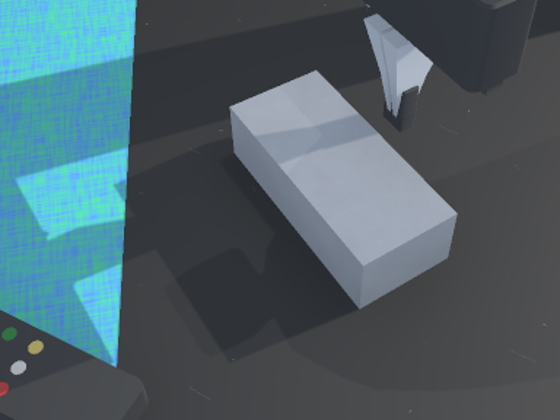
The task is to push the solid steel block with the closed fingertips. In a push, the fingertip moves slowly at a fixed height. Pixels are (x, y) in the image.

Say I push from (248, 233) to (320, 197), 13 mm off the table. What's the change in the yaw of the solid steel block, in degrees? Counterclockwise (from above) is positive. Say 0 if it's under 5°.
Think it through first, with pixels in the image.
In the image, it goes mostly right.
The center of mass is at (336, 180). Projected to the push's height, it's at (336, 188).
The push's line passes through the center of mass.
Pushing right, through the center of mass, slides it with almost no turn.
Answer: 0
